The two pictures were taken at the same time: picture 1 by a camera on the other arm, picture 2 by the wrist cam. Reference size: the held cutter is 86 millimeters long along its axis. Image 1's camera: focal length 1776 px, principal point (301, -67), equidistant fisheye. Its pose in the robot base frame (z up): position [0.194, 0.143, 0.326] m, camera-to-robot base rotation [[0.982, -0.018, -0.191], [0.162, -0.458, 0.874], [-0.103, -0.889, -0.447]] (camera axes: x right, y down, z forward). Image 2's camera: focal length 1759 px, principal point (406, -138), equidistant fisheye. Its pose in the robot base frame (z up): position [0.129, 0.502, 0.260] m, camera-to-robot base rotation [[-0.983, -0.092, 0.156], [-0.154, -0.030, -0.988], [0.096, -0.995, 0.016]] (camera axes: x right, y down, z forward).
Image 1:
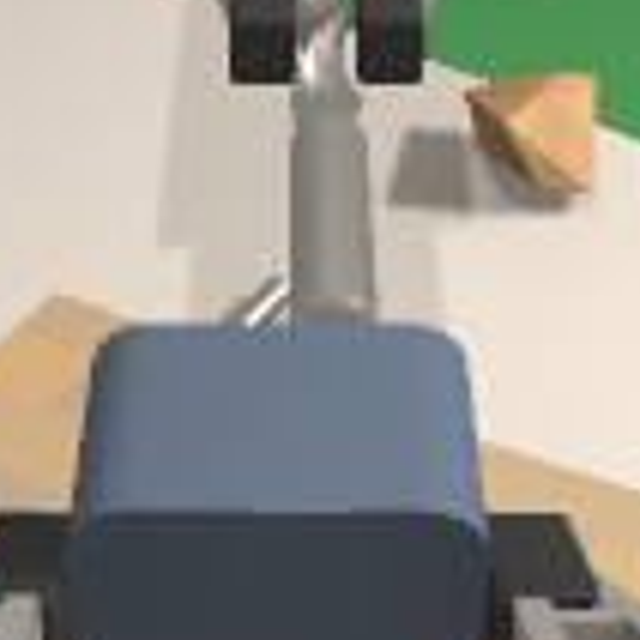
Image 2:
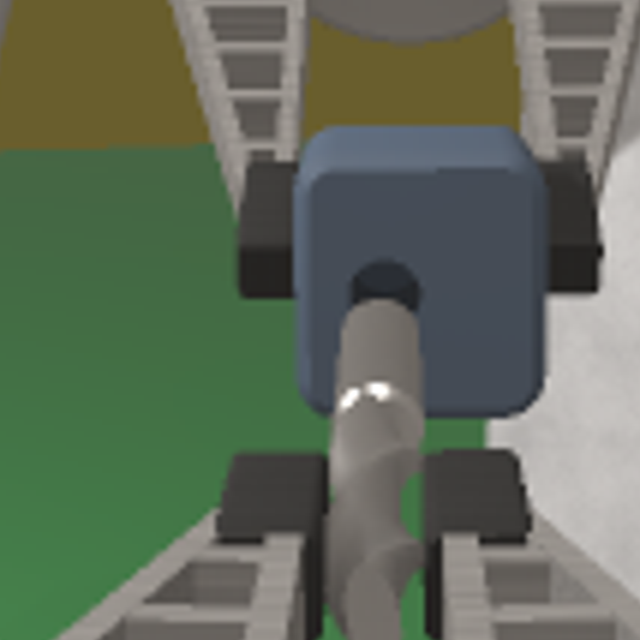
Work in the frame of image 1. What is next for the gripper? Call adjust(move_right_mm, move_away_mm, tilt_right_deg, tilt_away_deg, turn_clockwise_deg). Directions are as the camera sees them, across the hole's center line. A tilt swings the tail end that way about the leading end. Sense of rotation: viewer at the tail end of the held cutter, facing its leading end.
adjust(-0.4, 0.3, 0, 0, 0)

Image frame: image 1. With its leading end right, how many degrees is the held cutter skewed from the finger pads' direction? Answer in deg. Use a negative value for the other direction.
0
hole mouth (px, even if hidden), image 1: (331, 467)
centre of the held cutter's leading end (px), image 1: (333, 332)
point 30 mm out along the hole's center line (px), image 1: (328, 284)
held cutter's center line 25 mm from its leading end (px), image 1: (330, 201)
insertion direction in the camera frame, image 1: [0.00, 0.43, -0.90]
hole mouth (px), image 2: (384, 295)
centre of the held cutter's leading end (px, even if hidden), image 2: (380, 333)
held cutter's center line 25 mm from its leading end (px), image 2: (378, 392)
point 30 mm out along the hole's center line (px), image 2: (383, 355)
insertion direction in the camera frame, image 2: [-0.01, 0.00, 1.00]
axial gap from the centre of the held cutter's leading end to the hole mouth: 21.1 mm
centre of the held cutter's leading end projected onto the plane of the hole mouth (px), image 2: (381, 293)
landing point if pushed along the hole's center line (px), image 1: (336, 464)
